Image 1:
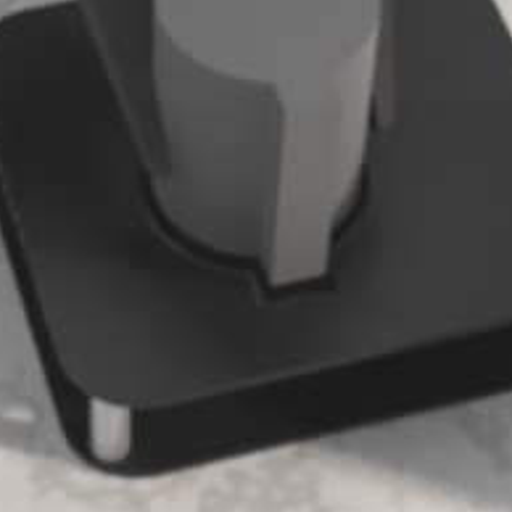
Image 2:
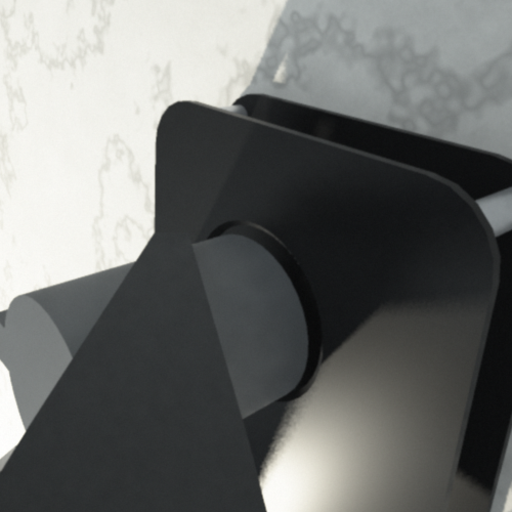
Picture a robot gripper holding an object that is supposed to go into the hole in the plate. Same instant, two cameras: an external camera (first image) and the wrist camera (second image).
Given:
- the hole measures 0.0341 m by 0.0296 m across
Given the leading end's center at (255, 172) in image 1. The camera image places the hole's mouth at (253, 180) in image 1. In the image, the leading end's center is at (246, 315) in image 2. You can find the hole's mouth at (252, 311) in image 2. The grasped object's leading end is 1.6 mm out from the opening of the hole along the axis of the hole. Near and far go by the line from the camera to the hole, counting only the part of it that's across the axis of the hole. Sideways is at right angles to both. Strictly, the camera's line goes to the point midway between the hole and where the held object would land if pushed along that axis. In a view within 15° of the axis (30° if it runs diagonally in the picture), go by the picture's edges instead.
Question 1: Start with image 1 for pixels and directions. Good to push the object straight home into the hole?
Yes. It's lined up and straight, so push it straight in.
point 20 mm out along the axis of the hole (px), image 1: (259, 84)
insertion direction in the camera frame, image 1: [-0.03, 0.66, 0.75]
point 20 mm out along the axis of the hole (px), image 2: (153, 352)
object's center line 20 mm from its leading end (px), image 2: (144, 358)
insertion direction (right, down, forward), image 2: [0.75, -0.18, 0.64]
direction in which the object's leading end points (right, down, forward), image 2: [0.75, -0.18, 0.64]
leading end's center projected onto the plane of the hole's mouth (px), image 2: (253, 312)
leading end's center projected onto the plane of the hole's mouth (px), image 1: (255, 179)
